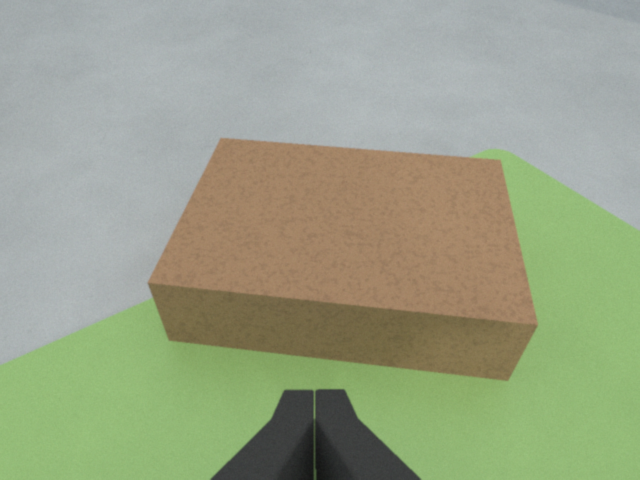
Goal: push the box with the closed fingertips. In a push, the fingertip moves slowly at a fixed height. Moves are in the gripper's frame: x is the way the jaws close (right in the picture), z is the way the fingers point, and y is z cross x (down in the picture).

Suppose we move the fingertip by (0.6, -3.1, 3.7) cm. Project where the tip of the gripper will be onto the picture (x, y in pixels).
(332, 290)

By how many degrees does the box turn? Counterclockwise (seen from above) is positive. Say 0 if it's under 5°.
0
